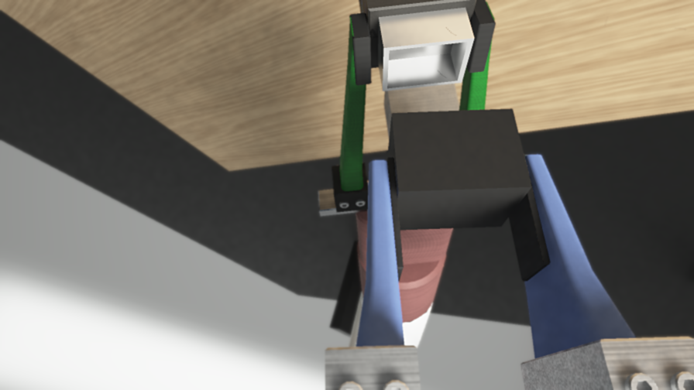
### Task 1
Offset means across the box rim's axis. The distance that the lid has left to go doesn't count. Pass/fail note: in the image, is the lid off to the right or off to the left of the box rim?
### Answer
Off to the right

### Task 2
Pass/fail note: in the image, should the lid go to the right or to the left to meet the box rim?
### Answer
To the left

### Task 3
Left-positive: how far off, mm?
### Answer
-0.9 mm

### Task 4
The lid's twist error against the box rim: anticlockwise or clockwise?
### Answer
The twist error is clockwise.

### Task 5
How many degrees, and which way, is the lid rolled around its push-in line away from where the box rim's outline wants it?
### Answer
1.6° clockwise.

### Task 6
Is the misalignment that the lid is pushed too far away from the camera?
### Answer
No

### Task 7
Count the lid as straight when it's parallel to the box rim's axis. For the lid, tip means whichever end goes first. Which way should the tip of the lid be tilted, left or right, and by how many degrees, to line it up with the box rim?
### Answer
Left, 3.3 degrees

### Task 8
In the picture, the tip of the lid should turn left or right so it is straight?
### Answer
left

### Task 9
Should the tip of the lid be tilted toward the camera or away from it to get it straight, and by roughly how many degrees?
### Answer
Toward the camera, 2.7°

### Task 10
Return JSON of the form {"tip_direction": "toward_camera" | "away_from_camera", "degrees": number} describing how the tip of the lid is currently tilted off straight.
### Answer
{"tip_direction": "away_from_camera", "degrees": 2.7}
